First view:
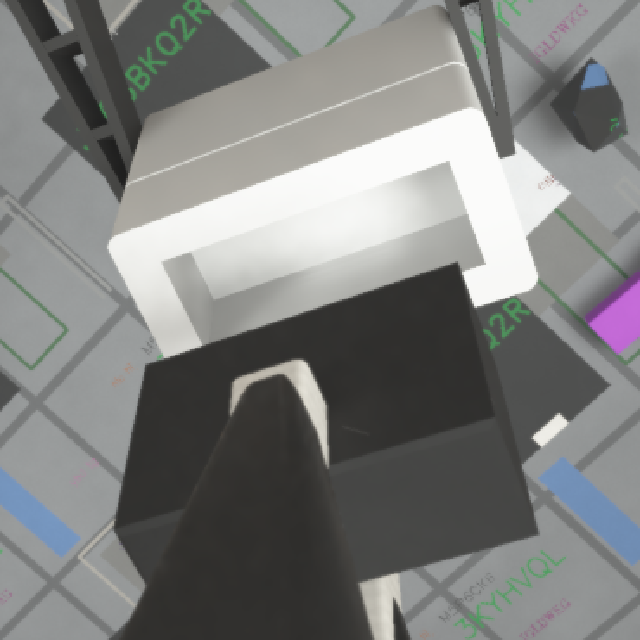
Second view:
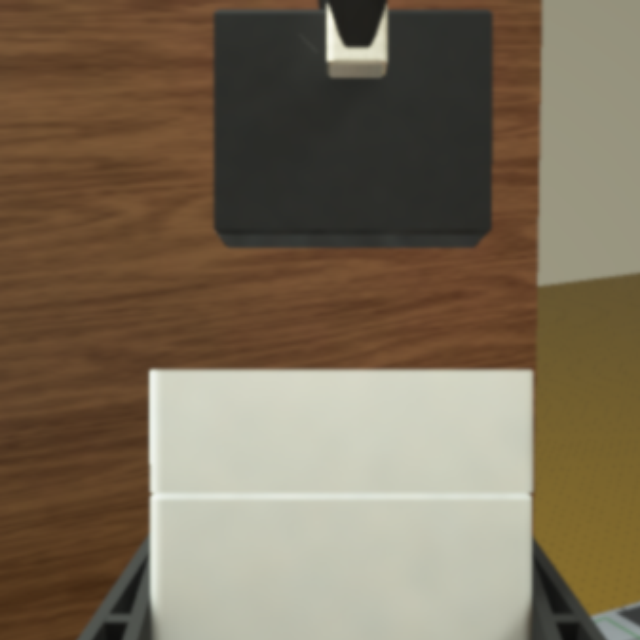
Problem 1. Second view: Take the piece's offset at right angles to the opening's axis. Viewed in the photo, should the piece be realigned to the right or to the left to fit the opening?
Left

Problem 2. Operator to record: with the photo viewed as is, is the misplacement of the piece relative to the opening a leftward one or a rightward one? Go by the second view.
Rightward

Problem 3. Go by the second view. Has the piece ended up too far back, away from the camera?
Yes

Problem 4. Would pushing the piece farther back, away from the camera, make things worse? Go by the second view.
Yes

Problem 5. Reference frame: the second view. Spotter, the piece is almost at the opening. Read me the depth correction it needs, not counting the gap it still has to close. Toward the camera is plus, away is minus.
+2.9 mm
